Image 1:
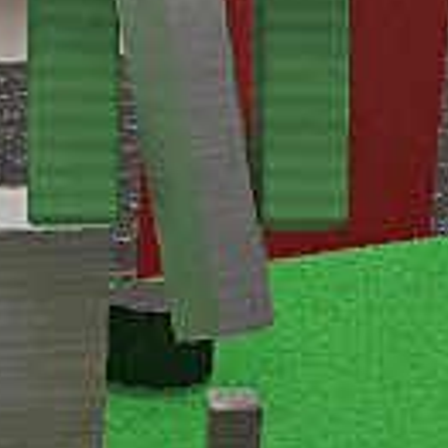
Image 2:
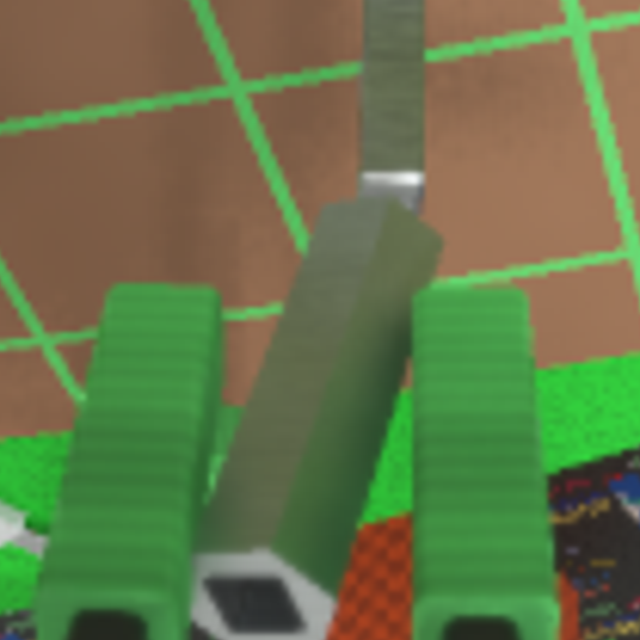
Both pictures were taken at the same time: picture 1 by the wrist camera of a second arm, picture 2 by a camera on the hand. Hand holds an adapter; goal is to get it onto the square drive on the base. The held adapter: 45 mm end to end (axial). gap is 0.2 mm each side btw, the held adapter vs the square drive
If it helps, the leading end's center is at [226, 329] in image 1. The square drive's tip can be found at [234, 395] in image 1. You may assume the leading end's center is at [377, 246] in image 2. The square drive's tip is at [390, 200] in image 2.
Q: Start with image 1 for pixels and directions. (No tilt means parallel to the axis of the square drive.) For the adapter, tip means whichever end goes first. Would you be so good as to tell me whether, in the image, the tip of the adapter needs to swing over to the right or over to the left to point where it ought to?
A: It needs to swing 13° over to the left.
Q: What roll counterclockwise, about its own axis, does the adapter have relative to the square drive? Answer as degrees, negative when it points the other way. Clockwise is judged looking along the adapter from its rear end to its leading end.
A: 22
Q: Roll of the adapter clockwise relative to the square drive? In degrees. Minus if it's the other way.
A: -22
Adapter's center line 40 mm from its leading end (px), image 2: [271, 555]
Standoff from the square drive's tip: 7.6 mm
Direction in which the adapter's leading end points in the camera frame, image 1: [0.18, 0.97, 0.18]
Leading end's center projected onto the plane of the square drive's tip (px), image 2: [378, 186]
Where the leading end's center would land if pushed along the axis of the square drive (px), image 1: [222, 389]
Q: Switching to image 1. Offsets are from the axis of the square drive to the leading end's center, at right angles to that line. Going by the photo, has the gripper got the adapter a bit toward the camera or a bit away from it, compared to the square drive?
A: A bit away from the camera, 1.7 mm.
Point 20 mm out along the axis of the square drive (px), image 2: [389, 362]
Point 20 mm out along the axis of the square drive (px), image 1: [244, 234]
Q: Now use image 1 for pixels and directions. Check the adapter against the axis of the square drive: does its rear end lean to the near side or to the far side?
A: Far side
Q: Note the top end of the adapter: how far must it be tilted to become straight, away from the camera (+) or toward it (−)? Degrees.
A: -8°
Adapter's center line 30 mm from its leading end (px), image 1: [183, 80]
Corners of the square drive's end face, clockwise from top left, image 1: [211, 387], [254, 388], [259, 402], [214, 401]
